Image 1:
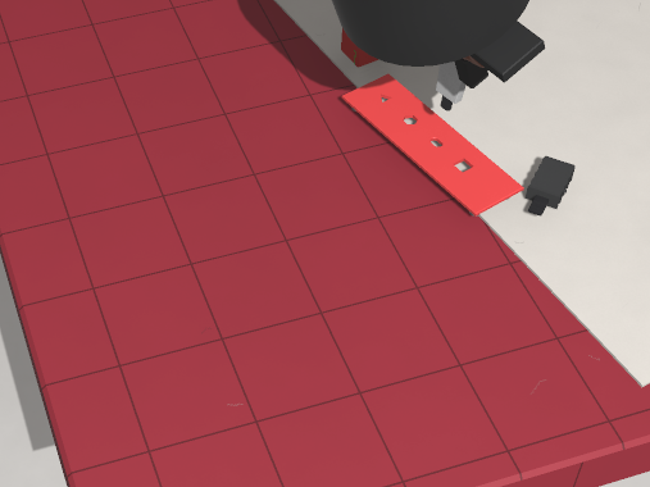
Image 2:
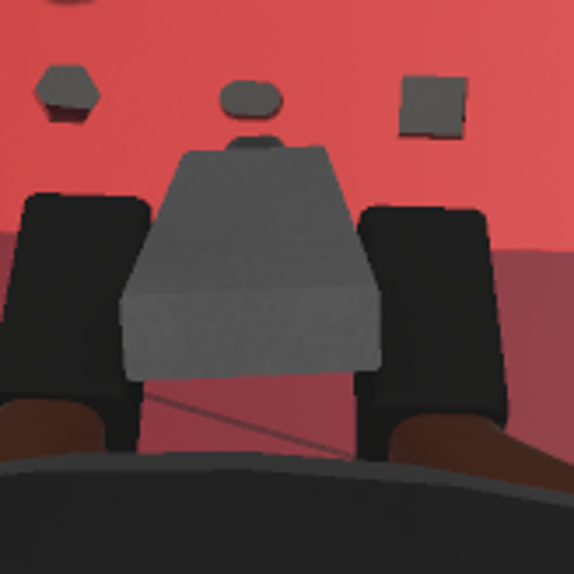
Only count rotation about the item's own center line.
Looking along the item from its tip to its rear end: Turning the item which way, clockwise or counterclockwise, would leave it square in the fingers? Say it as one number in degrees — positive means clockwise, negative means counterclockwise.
-5
